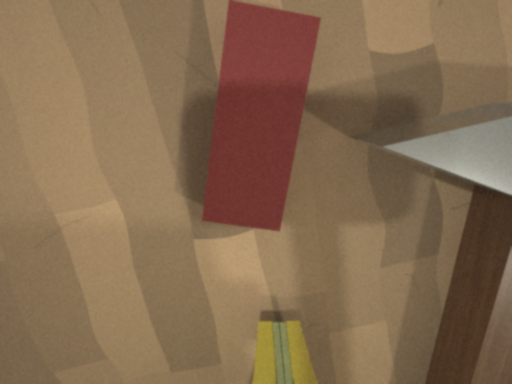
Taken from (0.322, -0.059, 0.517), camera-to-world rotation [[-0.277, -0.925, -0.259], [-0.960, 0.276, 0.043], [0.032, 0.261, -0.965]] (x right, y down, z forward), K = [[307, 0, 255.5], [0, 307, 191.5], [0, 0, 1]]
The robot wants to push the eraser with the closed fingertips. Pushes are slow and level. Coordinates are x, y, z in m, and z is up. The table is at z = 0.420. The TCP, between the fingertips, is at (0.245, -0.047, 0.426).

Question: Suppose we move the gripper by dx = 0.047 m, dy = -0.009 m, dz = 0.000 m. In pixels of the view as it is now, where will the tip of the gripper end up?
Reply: (265, 206)

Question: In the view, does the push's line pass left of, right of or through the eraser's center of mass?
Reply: Through it

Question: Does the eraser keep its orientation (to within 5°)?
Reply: Yes.
